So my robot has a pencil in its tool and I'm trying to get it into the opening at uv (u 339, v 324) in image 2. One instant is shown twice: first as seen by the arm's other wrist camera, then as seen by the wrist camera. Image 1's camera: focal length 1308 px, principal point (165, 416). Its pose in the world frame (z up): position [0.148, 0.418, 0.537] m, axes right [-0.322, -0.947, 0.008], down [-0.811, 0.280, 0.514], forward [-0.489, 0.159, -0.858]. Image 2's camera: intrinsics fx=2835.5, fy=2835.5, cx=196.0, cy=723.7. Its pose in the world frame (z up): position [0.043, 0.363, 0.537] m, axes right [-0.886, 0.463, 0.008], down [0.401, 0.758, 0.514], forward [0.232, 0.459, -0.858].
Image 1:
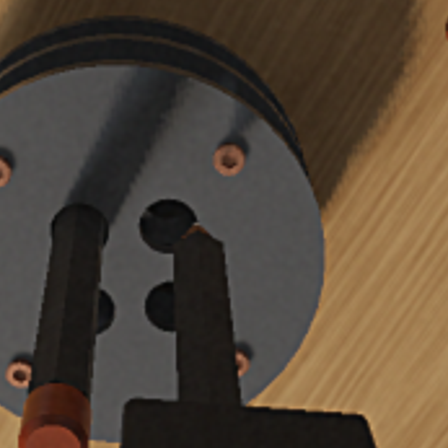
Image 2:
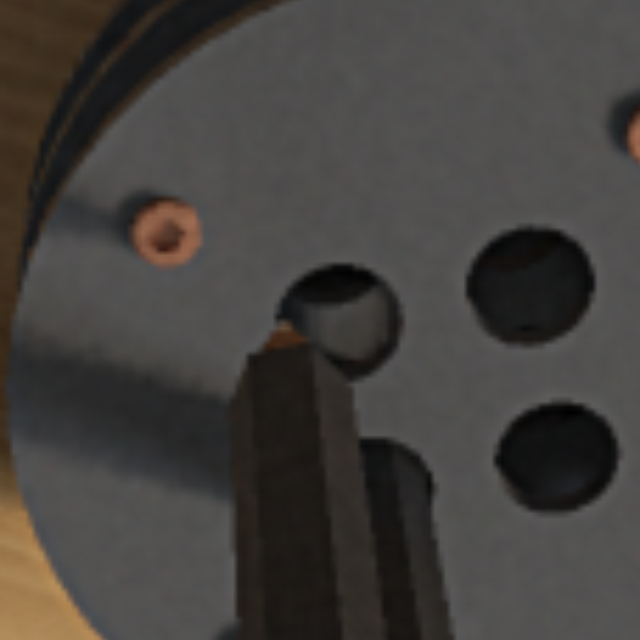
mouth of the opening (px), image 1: (168, 226)
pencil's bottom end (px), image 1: (196, 225)
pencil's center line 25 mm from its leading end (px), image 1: (201, 296)
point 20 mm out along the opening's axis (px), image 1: (170, 279)
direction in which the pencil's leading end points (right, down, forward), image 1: [-0.01, -0.51, 0.86]
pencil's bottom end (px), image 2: (283, 327)
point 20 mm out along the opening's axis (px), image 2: (354, 440)
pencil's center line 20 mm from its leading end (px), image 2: (294, 449)
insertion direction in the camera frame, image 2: [-0.01, -0.51, 0.86]
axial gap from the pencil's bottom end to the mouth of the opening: 9 mm
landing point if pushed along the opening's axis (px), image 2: (279, 280)
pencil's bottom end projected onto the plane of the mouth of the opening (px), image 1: (194, 203)
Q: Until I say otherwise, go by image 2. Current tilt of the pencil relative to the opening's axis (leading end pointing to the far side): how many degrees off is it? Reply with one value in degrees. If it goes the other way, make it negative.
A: 0
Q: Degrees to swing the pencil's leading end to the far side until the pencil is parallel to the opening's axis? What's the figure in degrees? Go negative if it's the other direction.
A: 0
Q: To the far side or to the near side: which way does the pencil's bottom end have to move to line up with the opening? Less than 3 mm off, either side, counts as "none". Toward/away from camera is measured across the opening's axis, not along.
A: far side
